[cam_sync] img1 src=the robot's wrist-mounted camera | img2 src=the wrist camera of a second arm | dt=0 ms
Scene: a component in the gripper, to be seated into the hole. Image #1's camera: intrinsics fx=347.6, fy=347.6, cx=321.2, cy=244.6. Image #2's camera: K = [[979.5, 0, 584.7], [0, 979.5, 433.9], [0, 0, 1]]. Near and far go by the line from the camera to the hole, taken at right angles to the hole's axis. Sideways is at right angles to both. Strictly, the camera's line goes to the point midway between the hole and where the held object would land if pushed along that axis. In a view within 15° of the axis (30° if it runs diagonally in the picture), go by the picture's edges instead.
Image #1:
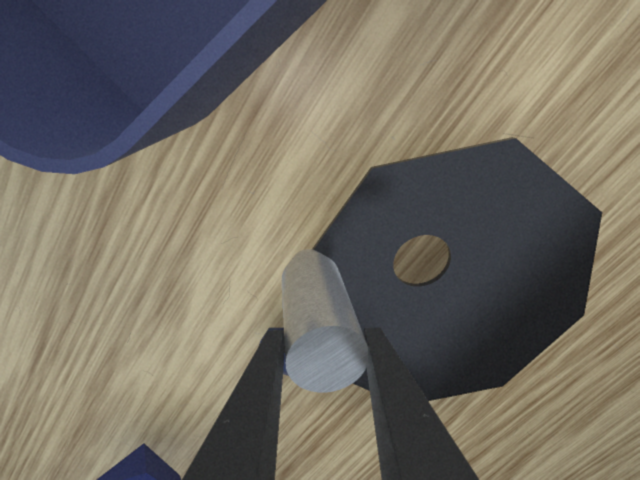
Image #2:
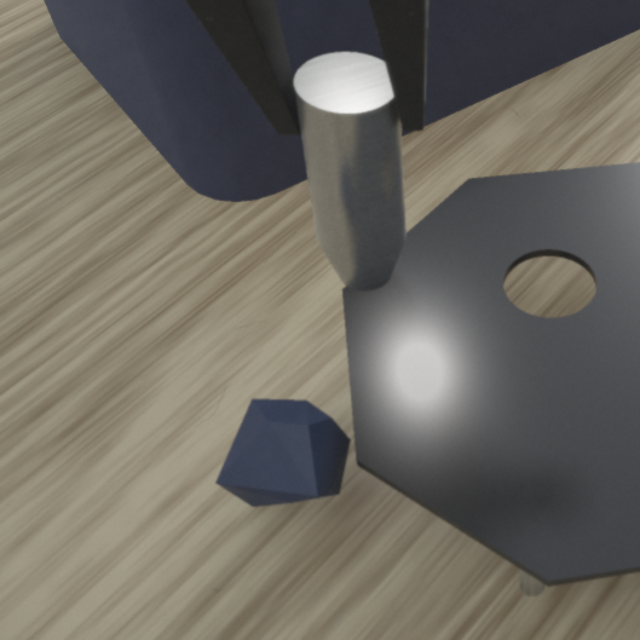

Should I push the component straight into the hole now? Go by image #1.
No. Swing the component's tail end 4 degrees left, pivoting on its leading end. Move the component 38.3 mm right and 16.2 mm away from the camera. Then guide it straight in.
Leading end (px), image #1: [307, 264]
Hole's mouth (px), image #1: [422, 261]
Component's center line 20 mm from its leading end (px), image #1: [313, 294]
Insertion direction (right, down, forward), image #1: [-0.07, -0.43, 0.90]
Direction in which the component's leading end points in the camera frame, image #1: [-0.13, -0.40, 0.91]
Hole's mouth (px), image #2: [550, 282]
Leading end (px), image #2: [365, 272]
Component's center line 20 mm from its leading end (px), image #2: [358, 202]
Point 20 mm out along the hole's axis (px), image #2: [552, 215]
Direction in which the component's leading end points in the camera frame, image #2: [-0.11, 0.60, 0.79]
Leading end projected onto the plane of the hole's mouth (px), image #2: [365, 274]
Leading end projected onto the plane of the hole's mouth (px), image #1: [307, 263]

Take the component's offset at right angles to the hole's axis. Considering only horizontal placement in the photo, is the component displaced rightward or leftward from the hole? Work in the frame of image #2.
It's displaced leftward.

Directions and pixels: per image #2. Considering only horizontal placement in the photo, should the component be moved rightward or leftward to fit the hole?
It should be moved rightward.
